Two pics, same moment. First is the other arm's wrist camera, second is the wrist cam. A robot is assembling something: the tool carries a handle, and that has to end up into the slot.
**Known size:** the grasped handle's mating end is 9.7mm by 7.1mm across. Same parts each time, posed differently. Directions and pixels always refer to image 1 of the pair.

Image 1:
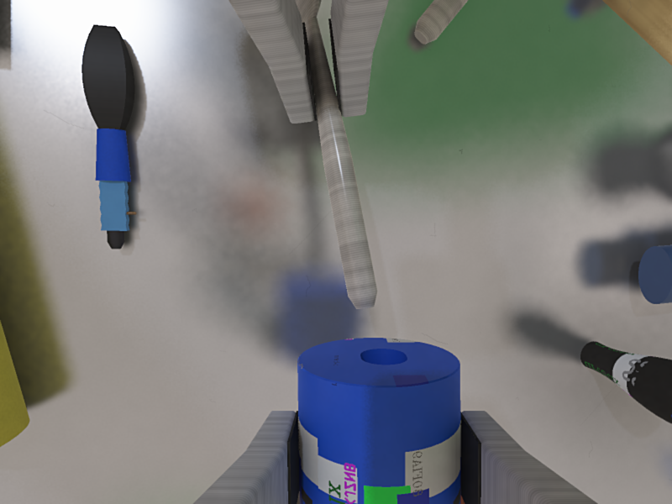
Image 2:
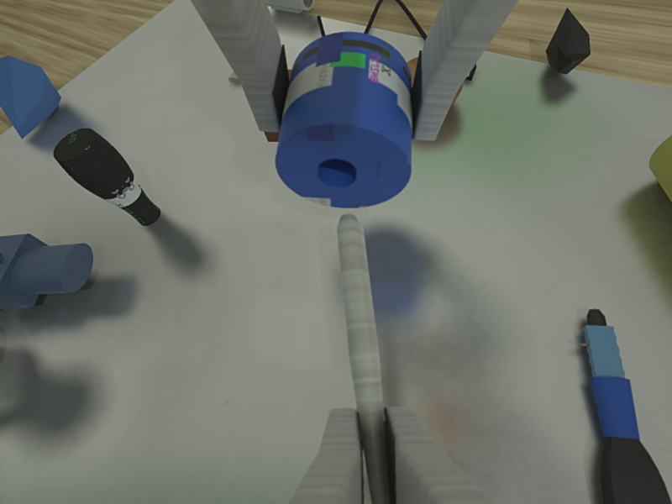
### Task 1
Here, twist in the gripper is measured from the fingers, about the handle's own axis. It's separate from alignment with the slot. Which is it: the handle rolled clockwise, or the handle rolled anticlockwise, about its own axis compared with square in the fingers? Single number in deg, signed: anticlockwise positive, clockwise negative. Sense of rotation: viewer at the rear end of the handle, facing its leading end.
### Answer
30
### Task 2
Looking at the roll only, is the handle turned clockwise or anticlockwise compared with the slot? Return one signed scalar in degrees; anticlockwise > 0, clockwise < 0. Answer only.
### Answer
30
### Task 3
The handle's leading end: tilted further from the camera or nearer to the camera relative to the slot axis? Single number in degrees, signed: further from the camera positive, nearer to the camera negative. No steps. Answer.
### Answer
-5
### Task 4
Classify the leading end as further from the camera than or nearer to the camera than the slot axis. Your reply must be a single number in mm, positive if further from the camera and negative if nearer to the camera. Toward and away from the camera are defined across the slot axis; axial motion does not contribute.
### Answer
5.2
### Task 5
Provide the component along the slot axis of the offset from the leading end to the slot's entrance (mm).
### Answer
12.2

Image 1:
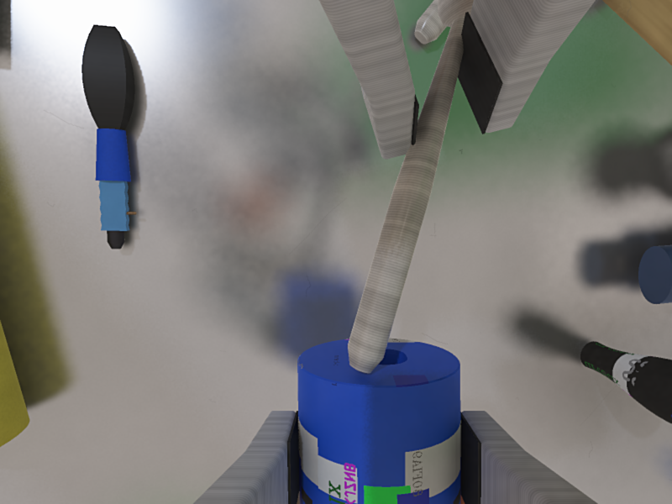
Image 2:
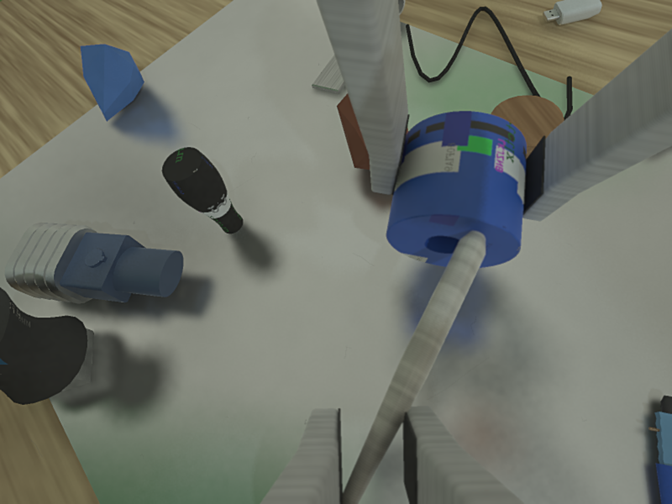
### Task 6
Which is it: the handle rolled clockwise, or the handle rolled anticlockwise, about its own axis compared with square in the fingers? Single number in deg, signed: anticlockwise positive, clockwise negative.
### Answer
33
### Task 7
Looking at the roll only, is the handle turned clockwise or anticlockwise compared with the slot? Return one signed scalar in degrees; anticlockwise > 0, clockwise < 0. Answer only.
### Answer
31
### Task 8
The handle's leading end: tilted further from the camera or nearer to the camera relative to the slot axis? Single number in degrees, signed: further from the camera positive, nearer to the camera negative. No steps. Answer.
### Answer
-5
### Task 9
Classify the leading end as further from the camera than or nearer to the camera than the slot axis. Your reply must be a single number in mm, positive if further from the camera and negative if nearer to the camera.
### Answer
-15.0
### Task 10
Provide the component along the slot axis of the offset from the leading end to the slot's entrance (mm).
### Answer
1.5

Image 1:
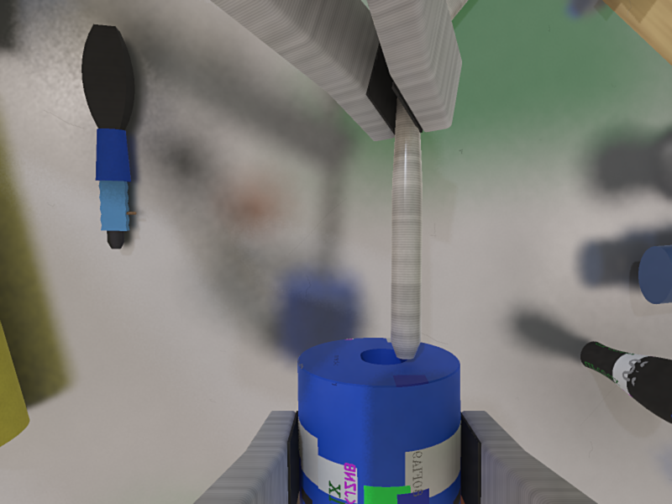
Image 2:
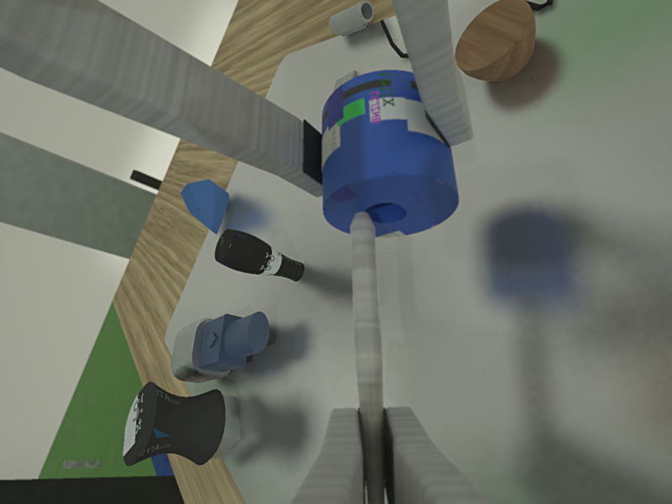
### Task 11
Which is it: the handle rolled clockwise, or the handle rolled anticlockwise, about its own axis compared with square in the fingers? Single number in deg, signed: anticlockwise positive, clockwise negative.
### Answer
16
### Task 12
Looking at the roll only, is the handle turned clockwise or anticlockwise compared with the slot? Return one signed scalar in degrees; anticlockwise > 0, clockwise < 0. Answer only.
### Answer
-18
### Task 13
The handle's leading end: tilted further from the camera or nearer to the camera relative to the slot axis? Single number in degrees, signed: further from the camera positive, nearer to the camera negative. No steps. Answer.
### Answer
-2
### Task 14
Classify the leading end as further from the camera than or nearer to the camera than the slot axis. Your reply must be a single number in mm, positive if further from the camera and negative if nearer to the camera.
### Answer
-5.8
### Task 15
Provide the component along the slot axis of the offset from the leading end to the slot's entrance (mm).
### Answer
1.9

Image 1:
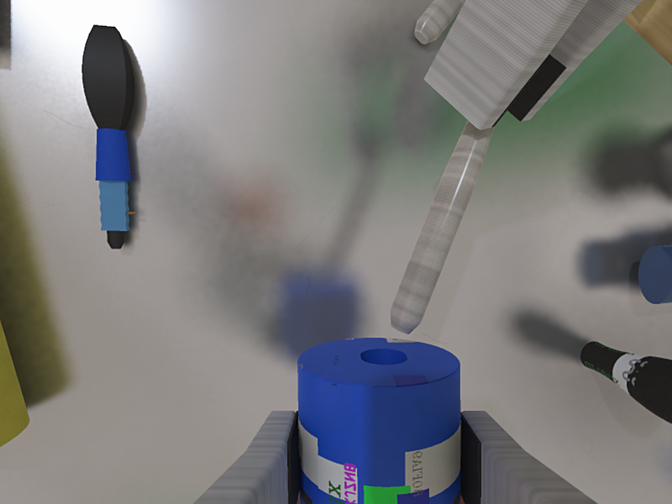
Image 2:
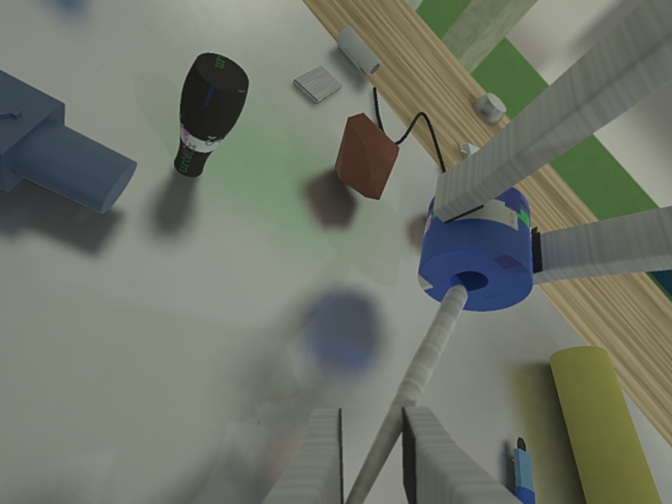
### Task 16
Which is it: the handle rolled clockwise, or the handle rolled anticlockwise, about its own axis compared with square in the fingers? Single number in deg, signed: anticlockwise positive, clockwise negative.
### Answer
-19
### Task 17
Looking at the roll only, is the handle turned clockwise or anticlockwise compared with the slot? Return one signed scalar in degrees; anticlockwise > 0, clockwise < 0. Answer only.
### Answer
32
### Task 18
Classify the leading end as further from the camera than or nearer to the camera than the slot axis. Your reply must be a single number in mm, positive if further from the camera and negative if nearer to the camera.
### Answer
1.1
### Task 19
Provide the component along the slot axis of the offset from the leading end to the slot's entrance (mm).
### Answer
7.0

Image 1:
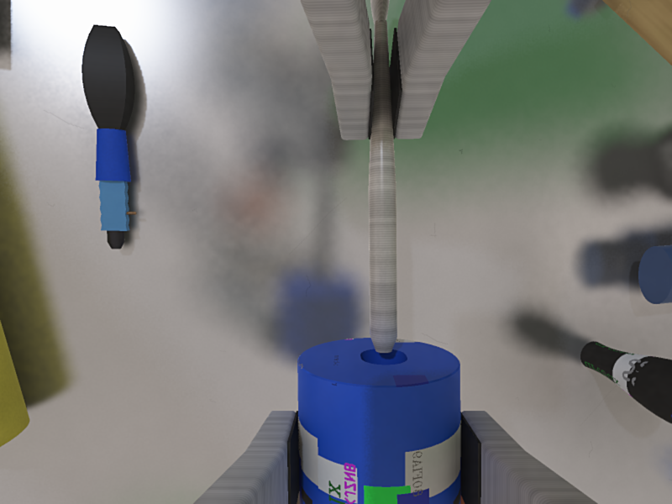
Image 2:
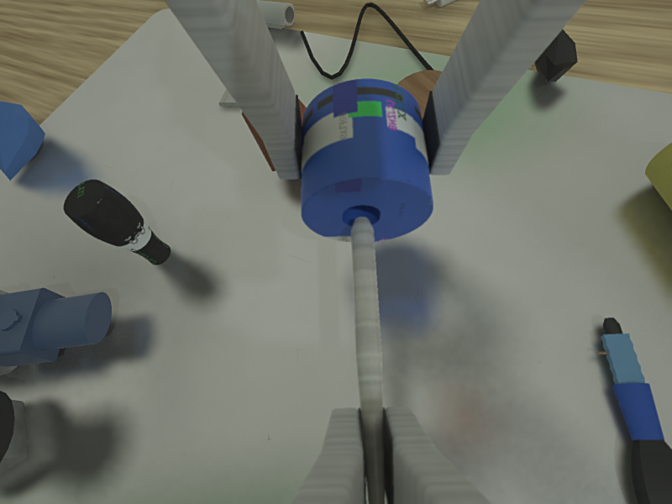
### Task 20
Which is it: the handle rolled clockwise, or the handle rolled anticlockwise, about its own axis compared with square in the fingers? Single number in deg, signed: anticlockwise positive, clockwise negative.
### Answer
0
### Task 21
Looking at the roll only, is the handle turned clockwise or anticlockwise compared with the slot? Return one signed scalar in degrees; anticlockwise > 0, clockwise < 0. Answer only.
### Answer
0
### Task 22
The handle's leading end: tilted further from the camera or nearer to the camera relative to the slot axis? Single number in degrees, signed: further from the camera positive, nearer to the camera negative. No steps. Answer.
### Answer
0
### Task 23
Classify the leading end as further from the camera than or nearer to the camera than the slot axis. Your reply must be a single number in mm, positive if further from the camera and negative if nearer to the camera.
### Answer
0.0
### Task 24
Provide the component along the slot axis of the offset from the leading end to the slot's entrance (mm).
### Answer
1.7

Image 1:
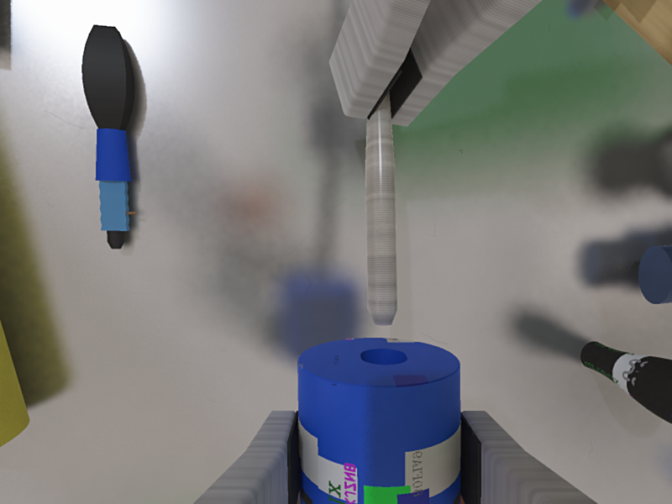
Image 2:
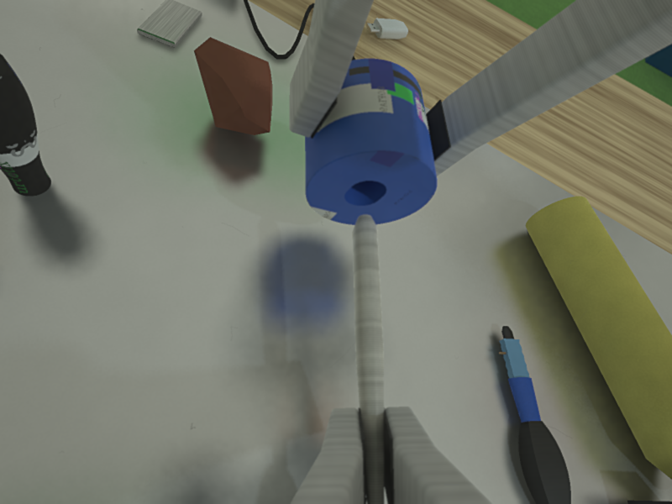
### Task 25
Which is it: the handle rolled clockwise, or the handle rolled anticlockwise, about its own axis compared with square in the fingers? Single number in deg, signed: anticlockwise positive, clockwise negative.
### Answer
-12
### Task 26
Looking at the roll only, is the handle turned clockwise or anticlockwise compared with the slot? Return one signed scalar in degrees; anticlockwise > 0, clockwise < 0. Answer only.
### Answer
17
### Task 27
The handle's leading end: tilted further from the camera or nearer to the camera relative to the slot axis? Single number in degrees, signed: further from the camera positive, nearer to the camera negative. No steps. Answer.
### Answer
-4
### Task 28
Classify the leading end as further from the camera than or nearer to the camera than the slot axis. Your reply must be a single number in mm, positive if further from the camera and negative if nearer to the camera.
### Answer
1.7
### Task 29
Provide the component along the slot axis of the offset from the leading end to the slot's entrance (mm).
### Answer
8.4
